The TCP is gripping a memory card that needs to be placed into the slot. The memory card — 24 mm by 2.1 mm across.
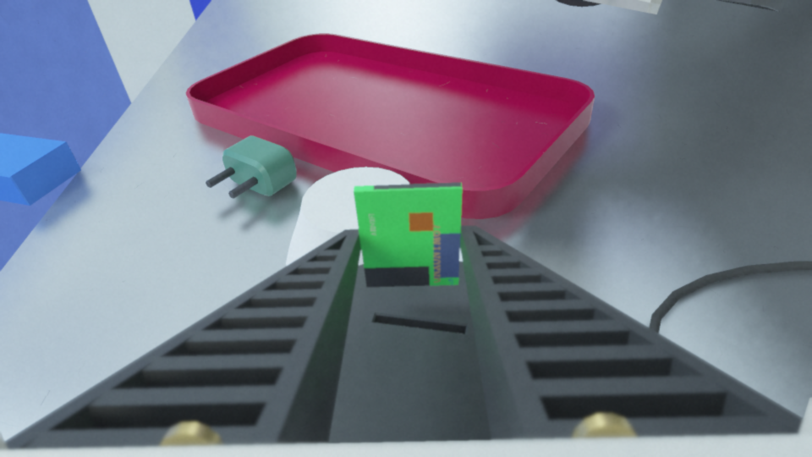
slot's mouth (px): [419, 323]
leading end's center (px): [412, 283]
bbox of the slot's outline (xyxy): [373, 313, 466, 332]
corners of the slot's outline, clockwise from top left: [376, 313], [466, 324], [465, 332], [373, 321]
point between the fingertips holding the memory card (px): [410, 235]
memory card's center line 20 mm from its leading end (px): [409, 226]
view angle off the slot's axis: 40.8 deg
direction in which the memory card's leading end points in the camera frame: [0.04, 0.74, 0.67]
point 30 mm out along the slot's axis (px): [413, 236]
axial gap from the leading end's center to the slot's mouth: 9.0 mm
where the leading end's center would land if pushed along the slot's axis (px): [414, 306]

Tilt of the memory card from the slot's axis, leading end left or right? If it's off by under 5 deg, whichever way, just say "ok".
ok

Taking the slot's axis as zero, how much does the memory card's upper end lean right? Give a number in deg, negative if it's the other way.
1.1

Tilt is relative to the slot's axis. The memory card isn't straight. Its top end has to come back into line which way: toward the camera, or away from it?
away

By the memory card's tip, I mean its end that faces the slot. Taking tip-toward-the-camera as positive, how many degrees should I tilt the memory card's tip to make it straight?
3.1 degrees

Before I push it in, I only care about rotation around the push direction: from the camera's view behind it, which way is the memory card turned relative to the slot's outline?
Counterclockwise

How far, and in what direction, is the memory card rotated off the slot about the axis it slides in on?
12.0 degrees counterclockwise

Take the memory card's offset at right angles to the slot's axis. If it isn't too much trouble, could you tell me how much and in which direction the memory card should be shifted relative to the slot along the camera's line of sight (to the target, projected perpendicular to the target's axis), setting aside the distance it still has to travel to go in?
5.8 mm toward the camera
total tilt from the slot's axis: 3.2 deg
